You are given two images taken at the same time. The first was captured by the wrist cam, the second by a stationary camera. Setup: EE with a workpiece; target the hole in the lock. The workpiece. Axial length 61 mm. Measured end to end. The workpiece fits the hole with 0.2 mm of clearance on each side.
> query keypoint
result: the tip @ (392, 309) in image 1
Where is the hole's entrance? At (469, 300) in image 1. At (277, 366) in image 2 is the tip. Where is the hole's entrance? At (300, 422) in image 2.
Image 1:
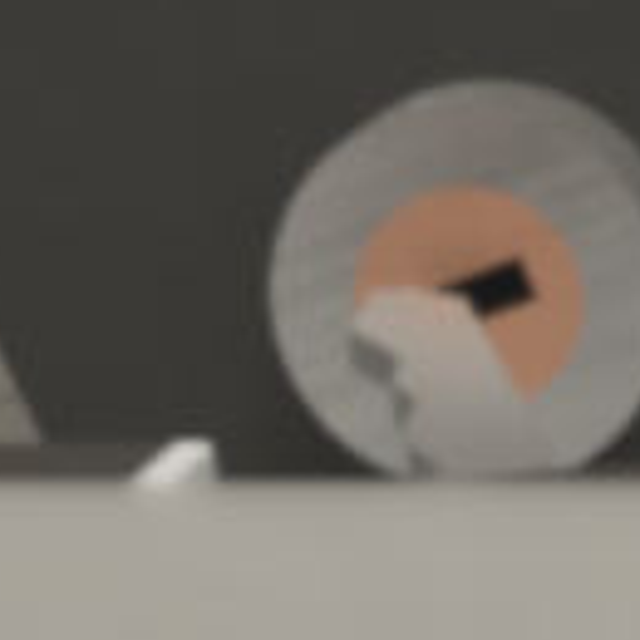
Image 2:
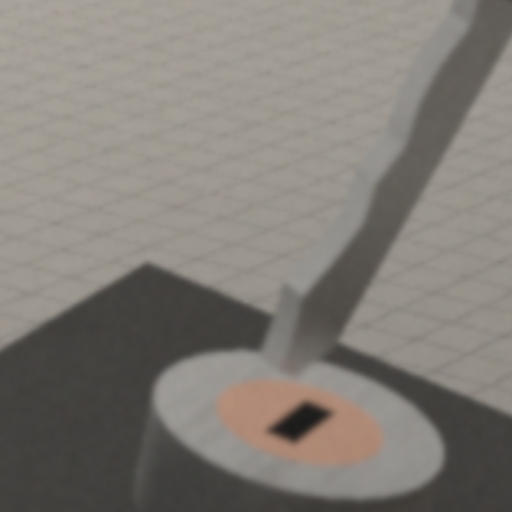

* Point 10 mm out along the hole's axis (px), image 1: (434, 340)
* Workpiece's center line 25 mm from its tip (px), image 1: (462, 455)
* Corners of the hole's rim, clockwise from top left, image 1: (399, 302), (520, 254), (539, 298), (419, 346)
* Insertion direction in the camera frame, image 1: [0.02, -0.24, 0.97]
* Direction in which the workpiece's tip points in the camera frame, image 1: [-0.32, -0.29, 0.90]
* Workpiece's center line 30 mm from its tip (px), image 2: (474, 20)
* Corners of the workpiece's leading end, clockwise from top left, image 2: (259, 356), (276, 360), (295, 376), (278, 372)
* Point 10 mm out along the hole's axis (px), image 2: (327, 307)
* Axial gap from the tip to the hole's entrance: 5 mm
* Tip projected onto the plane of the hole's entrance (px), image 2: (263, 425)
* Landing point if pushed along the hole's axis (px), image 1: (411, 289)
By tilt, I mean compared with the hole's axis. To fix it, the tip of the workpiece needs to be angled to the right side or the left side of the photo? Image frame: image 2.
It needs to be angled to the right side.
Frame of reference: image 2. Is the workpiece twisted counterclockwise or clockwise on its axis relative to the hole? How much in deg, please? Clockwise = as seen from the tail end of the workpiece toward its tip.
Clockwise, 21°
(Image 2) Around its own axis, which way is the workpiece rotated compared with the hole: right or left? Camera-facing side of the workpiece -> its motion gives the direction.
Left
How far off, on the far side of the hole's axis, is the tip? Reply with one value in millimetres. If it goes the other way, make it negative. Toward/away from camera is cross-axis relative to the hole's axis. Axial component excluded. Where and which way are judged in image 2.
-2
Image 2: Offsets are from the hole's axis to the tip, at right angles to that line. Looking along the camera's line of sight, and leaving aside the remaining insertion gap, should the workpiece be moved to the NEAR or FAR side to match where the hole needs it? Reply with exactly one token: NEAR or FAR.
FAR
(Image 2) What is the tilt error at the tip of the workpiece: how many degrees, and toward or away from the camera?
12° toward the camera
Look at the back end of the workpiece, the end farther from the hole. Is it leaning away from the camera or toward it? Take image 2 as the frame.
Away
